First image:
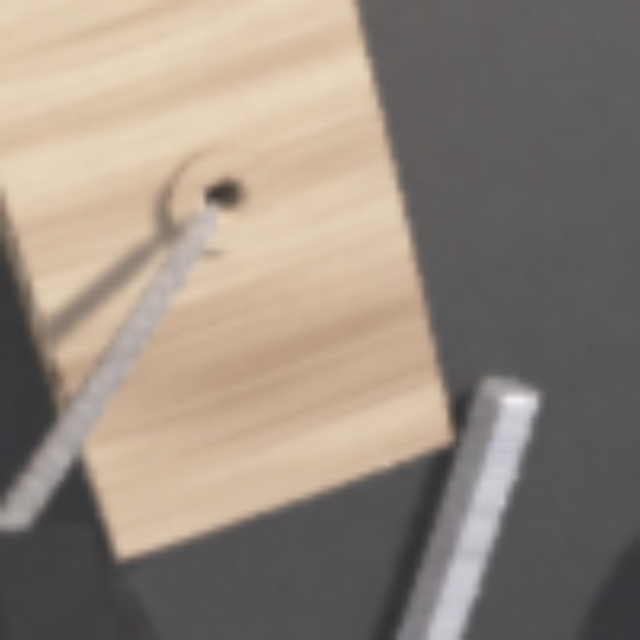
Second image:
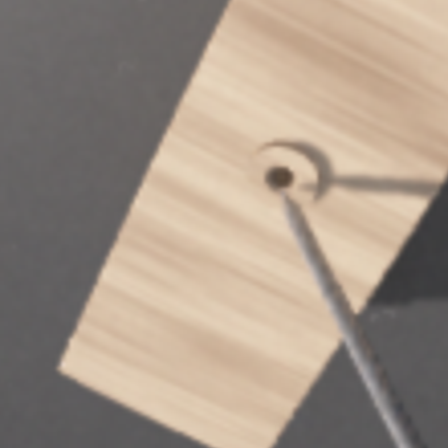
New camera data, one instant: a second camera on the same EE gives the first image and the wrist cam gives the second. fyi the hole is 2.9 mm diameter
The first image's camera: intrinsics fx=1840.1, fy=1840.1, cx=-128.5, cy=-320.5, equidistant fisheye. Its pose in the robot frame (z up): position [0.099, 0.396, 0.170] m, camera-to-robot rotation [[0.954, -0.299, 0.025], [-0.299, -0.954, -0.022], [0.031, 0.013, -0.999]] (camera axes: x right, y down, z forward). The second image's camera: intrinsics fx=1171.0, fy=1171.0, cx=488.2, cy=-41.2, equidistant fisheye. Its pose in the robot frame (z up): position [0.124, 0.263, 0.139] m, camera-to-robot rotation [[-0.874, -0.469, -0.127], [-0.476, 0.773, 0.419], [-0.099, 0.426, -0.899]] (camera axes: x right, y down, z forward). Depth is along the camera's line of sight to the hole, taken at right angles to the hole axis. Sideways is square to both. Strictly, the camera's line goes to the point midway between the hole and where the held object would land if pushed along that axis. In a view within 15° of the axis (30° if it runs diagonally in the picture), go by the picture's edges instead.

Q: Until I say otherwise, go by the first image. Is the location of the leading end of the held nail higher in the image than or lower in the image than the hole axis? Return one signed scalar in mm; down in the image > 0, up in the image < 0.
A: -0.4
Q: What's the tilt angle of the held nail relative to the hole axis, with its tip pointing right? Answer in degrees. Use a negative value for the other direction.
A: 31
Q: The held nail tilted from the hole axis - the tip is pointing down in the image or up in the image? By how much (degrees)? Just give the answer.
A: Up, 10°
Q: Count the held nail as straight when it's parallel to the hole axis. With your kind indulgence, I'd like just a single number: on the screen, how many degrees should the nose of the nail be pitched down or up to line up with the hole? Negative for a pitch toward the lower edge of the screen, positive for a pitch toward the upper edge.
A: -10°
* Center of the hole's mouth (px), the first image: [223, 201]
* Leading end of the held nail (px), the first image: [216, 202]
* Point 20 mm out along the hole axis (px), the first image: [294, 312]
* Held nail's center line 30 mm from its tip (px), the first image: [64, 439]
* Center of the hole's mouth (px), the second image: [281, 179]
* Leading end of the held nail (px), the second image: [283, 192]
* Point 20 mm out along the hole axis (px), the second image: [240, 283]
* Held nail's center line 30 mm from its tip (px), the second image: [387, 400]
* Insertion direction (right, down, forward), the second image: [0.05, -0.34, 0.94]
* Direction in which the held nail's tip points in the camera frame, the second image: [-0.44, -0.53, 0.72]
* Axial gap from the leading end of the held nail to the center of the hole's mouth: 1.2 mm
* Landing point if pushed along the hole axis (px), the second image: [285, 186]
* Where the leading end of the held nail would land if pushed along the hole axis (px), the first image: [212, 196]
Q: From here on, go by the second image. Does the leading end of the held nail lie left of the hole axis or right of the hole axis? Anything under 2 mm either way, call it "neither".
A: neither
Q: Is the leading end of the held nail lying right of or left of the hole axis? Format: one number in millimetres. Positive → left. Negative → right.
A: -0.6
